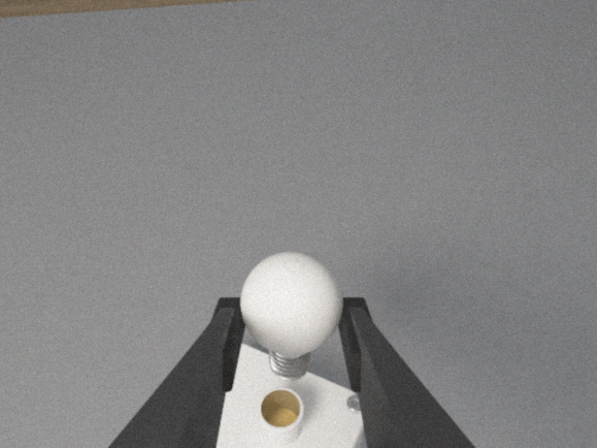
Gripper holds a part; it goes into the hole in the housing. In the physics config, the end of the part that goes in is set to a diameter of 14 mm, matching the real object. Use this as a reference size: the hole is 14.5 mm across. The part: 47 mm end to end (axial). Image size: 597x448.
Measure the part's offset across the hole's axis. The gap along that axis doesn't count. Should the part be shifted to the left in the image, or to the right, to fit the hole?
It should be shifted to the left.
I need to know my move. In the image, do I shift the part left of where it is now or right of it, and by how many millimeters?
Left of it, 3.2 mm
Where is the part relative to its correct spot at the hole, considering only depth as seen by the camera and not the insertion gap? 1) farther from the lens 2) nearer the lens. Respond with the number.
1
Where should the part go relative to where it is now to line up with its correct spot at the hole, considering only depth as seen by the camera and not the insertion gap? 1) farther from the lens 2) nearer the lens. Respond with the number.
2
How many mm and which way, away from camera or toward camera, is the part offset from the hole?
2.1 mm away from the camera.
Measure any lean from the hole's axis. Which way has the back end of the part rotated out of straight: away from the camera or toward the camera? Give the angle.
Away from the camera, 2°
